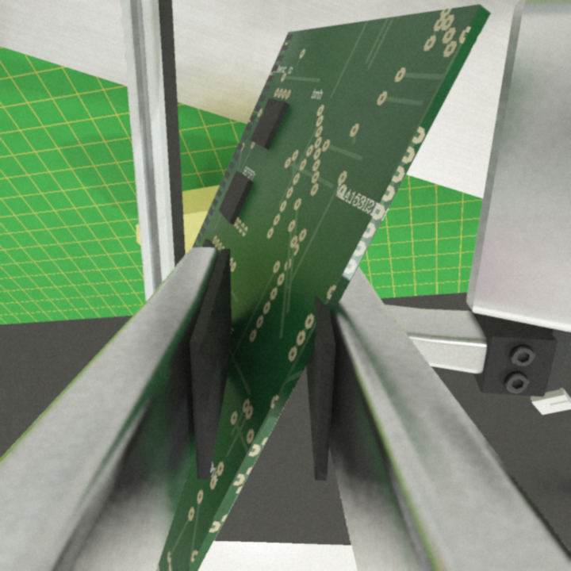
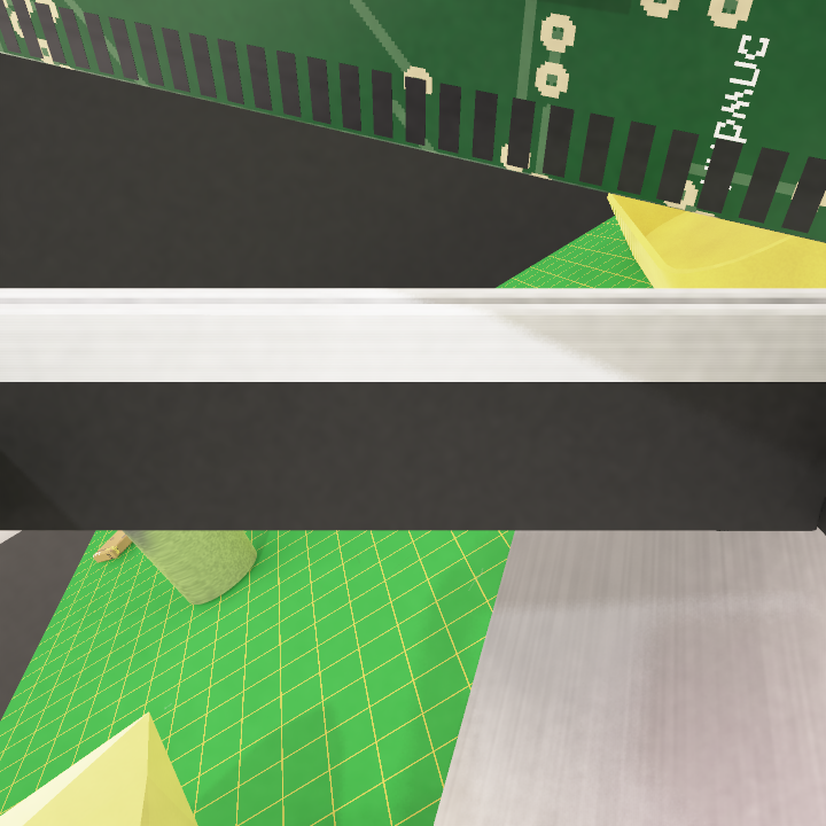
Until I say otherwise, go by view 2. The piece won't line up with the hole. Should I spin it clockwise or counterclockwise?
Spin it 26.0° counterclockwise.
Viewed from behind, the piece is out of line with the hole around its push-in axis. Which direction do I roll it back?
Counterclockwise
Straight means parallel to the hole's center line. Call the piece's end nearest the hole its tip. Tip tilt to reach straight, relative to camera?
18.0° toward the camera.
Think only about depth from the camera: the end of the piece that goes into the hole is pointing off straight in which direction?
Away from the camera
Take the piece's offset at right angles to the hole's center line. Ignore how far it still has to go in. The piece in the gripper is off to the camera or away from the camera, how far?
To the camera, 13.7 mm.
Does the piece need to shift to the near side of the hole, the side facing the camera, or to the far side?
far
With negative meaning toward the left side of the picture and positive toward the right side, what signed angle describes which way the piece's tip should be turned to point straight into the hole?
-2.3°
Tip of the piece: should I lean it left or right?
Left.
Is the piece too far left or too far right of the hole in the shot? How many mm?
Left, 15.7 mm
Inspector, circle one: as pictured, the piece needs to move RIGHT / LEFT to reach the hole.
Right
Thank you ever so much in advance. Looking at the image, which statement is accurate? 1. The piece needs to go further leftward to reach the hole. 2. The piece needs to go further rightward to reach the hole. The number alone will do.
2
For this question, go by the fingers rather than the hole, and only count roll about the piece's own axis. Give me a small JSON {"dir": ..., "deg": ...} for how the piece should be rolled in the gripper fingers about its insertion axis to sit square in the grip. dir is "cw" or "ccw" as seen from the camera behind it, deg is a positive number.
{"dir": "ccw", "deg": 26.0}
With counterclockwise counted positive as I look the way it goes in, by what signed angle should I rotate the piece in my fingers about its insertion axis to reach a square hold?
26.0°
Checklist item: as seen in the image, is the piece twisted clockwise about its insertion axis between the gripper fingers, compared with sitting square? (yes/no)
Yes
